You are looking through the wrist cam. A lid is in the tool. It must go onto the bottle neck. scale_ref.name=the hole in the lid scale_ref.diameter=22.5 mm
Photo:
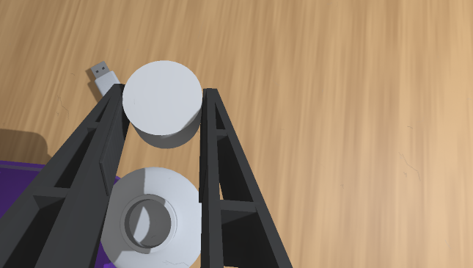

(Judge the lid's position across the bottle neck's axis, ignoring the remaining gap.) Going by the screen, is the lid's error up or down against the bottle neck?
The error is up on the screen.
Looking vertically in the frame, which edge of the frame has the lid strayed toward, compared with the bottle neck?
The top edge
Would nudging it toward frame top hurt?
Yes
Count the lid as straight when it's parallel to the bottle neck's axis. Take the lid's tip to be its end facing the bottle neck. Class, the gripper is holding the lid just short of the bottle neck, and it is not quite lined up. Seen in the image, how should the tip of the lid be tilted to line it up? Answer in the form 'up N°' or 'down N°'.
up 2°
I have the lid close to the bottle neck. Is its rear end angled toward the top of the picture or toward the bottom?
Top
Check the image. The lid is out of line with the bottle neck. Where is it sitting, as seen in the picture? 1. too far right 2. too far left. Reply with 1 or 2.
1
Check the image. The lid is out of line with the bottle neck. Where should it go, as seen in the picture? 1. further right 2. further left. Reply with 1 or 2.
2
